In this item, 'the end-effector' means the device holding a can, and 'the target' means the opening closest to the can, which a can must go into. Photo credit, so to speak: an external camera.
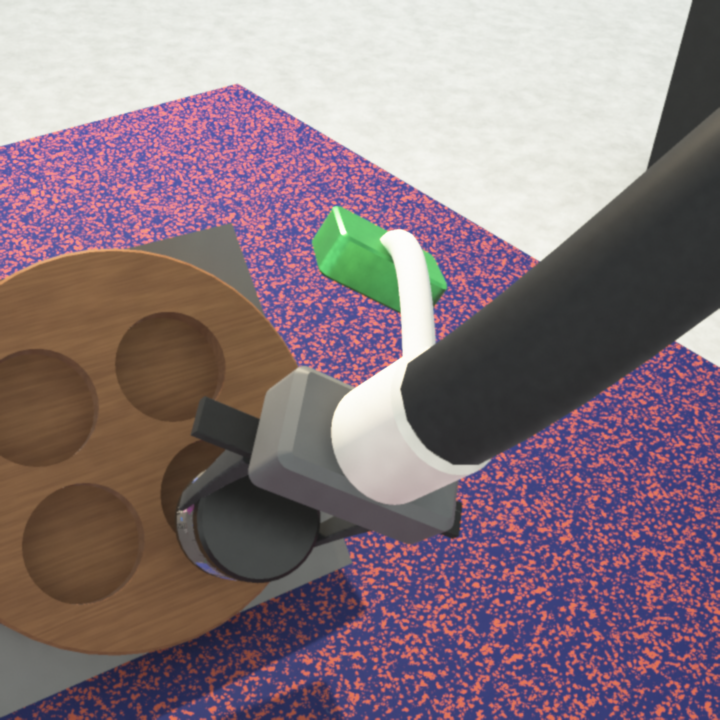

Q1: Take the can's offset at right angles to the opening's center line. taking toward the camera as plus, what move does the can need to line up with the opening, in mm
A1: +1.1 mm
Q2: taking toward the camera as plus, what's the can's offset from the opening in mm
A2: -1.1 mm
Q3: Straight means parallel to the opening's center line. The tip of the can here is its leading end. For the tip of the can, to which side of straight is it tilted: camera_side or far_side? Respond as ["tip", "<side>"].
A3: ["tip", "far_side"]
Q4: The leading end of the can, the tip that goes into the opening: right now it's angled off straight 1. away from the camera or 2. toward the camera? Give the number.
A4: 1
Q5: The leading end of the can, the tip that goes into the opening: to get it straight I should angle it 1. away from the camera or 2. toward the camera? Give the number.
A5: 2
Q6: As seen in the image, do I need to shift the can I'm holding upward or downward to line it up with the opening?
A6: upward
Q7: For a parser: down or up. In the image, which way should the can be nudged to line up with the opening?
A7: up
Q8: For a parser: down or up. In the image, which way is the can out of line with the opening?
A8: down
